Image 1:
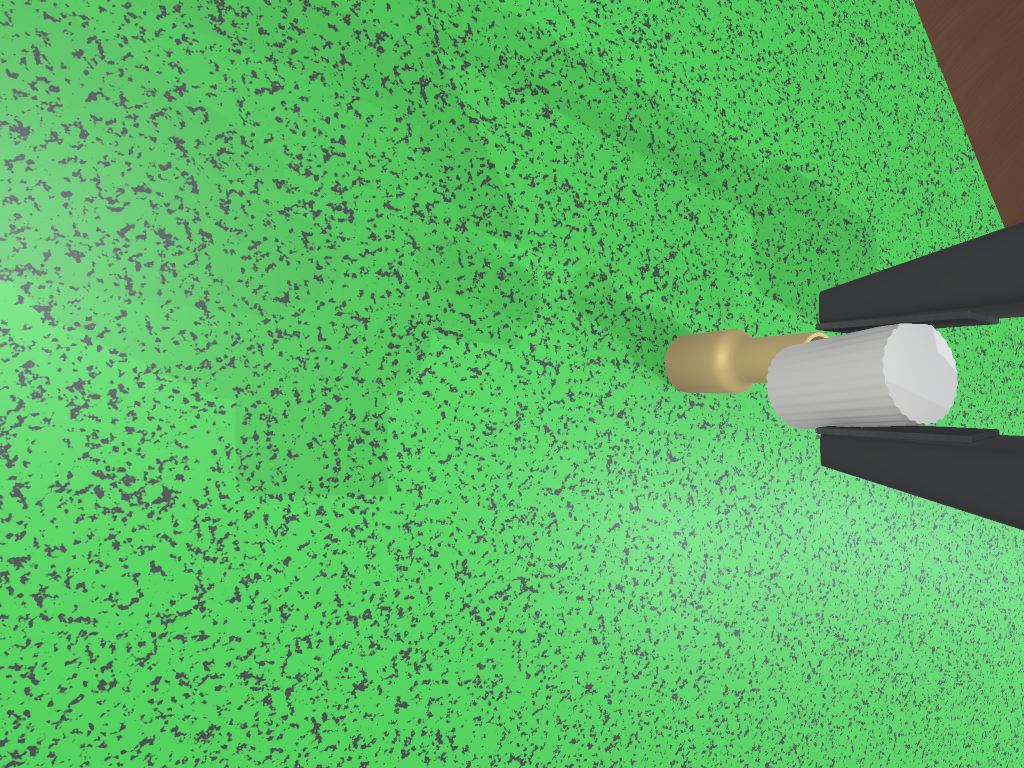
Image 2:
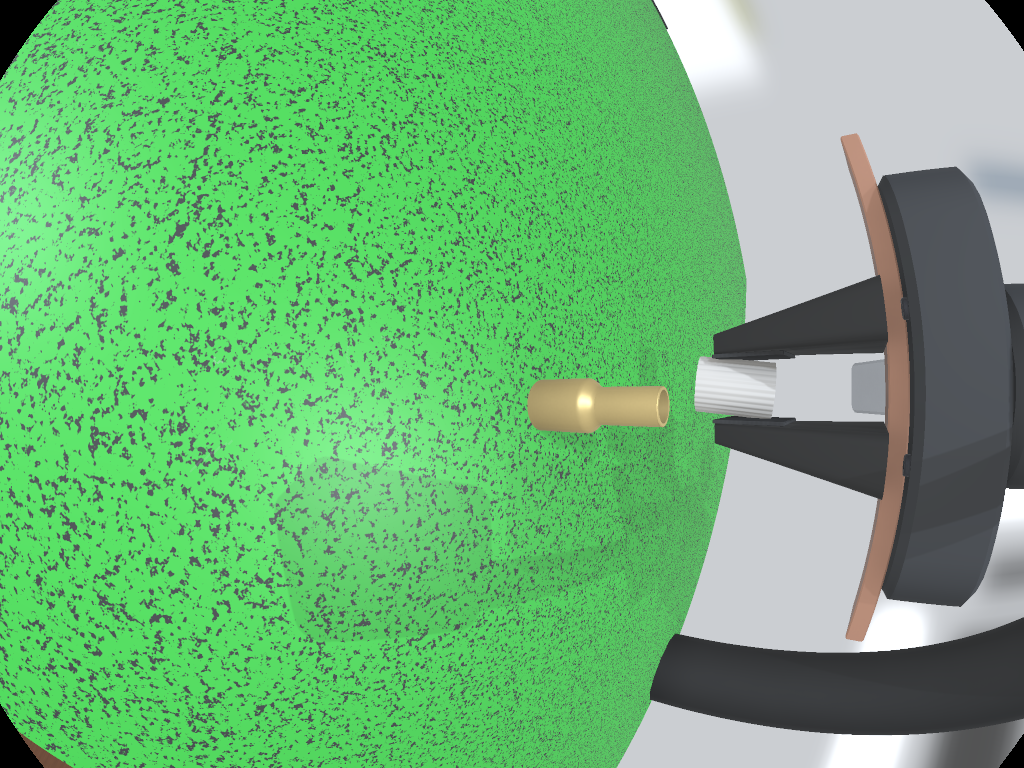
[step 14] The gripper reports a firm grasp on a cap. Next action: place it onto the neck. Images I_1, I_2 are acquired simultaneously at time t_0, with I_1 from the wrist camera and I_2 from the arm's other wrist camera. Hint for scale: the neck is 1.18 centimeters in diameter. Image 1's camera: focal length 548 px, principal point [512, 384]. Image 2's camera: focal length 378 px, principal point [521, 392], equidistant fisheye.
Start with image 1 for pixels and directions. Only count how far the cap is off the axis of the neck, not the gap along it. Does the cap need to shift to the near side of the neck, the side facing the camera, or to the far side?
far

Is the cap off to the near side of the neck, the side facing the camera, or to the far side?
near

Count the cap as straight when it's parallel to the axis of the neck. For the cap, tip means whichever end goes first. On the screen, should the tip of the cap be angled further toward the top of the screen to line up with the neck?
Yes

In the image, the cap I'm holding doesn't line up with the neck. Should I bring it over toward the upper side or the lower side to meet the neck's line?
upper

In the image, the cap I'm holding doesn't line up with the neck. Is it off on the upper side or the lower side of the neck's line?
lower

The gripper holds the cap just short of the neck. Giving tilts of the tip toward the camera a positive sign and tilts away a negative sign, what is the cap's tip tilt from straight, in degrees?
-5°
